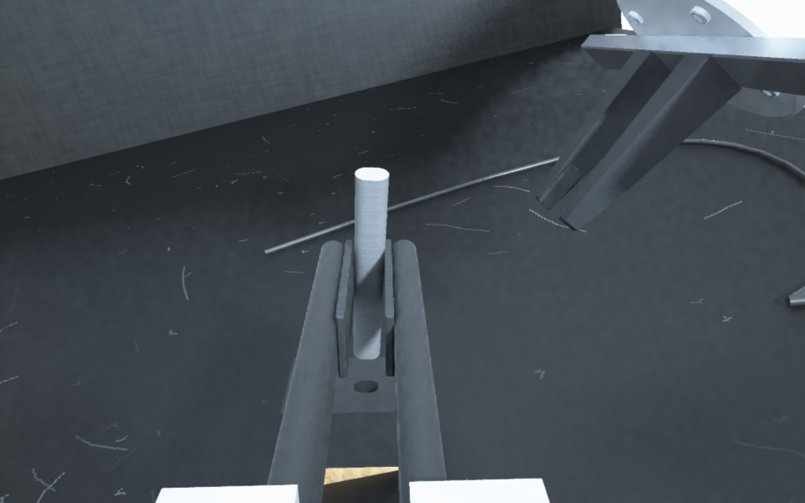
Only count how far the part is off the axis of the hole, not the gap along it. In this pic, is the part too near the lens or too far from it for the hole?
Too near
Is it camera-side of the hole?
Yes.
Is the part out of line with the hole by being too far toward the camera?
Yes
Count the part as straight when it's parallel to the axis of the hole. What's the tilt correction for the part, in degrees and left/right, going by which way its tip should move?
2° right
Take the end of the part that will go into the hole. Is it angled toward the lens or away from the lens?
Away from the lens
